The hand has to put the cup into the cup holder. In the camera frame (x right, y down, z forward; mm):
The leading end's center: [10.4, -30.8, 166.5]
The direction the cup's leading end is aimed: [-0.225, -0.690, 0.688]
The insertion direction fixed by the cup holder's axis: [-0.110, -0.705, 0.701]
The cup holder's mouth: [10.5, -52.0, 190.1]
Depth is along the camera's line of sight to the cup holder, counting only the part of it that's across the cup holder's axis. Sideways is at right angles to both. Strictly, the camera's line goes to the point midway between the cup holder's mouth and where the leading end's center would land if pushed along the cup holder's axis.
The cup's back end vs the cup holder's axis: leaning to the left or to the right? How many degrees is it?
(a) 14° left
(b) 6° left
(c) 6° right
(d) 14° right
c
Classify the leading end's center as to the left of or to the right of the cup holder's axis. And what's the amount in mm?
left, 3.0 mm
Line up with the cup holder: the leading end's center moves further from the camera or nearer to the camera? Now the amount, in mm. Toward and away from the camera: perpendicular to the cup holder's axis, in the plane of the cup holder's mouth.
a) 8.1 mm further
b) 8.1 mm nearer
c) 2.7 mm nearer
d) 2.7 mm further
d
